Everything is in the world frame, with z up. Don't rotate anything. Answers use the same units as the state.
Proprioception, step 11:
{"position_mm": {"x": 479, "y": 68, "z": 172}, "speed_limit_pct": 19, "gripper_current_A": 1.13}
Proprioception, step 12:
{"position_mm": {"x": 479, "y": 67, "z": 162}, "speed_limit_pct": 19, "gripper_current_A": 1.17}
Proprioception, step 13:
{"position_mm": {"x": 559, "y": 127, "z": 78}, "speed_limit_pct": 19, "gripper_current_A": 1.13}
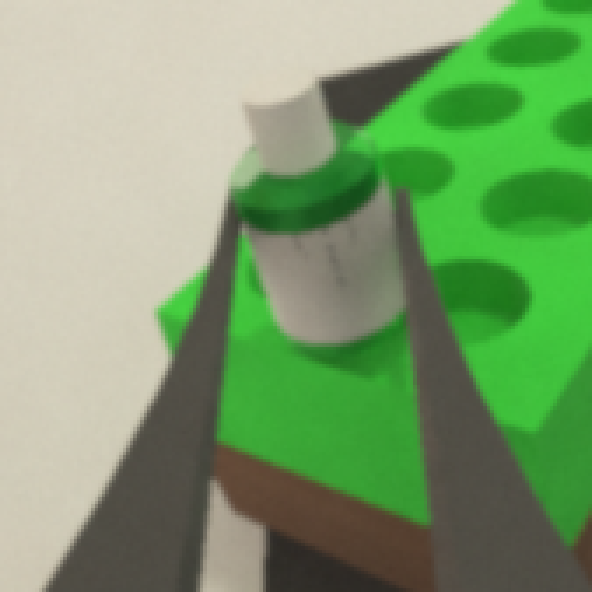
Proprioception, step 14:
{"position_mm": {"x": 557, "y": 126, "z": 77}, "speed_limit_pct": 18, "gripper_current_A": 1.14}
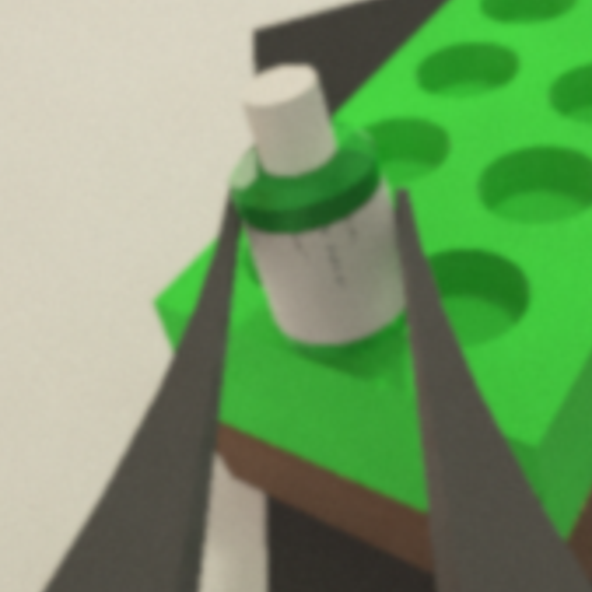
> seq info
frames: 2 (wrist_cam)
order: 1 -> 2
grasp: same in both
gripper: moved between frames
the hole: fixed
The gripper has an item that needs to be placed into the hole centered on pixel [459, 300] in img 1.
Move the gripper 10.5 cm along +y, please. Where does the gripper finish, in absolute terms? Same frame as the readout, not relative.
{"x": 557, "y": 231, "z": 77}

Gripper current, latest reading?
1.14 A

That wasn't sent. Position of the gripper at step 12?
{"x": 479, "y": 67, "z": 162}
